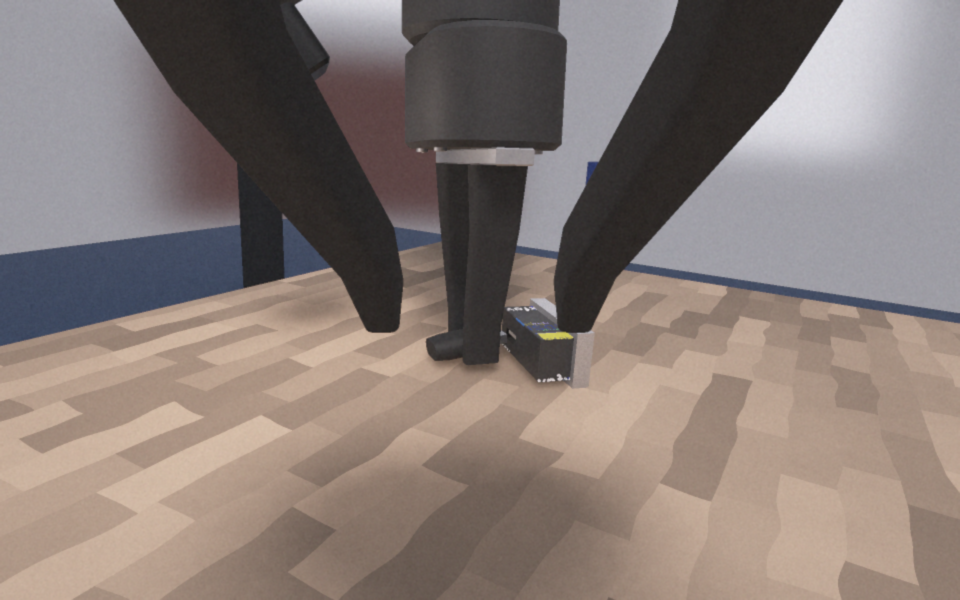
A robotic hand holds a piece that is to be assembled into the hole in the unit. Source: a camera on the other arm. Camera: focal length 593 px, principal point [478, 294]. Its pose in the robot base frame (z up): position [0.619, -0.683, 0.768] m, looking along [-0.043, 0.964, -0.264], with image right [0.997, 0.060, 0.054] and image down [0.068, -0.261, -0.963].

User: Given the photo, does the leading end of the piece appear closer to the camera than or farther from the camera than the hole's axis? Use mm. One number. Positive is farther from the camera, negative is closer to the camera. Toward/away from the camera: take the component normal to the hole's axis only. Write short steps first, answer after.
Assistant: Tip at [501, 334], hole at [510, 336]
Gap along the axis ≈ 3.4 mm
Pushed straight in, it lands at [508, 334]
Its miss has a component of 2.1 px farther from the camera
Scale that way ≈ 0.75 px/mm
Offset = 2.1 / 0.75 = 2.8 mm
Answer: +2.8
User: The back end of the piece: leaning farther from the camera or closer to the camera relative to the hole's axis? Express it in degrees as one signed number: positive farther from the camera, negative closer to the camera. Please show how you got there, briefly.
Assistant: Tip at [501, 334]
30 mm back along its center line: [440, 347]
If it were straight, that would be at [438, 338]
The difference has a component of 0.9 px closer to the camera
At about 0.52 px/mm, that's 0.9 / 0.52 = 1.7 mm
Its back end leans asin(1.7 / 30) = 3° that way, so its tip points farther from the camera
Answer: -3
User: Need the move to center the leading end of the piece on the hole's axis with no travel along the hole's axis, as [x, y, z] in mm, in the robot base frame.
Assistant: [1.1, -2.8, 0.0]
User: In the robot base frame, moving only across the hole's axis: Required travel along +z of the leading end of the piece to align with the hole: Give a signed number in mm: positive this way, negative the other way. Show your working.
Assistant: Move down in the image ≈ 1.0 mm, along [0.12, -0.33, -0.94]
Move farther from the camera ≈ -2.8 mm, along [-0.33, 0.88, -0.35]
z: 1.0 × -0.94 + -2.8 × -0.35 = 0.0 mm
Answer: 0.0
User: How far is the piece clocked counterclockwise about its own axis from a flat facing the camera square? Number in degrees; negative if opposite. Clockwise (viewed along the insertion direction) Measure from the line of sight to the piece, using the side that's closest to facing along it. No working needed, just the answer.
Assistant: -20
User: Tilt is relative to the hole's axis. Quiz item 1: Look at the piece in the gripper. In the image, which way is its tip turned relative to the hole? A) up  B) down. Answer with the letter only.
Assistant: A
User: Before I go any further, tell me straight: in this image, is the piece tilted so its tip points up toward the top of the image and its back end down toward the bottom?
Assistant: Yes
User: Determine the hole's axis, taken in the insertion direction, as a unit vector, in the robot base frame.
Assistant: [0.94, 0.35, 0.00]
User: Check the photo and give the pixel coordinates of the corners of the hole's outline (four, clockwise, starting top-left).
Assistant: [506, 326], [516, 336], [515, 346], [505, 337]
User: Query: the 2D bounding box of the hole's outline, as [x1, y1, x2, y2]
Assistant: [505, 326, 516, 346]
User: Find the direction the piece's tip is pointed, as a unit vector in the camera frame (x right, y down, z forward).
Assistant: [0.92, -0.16, 0.36]
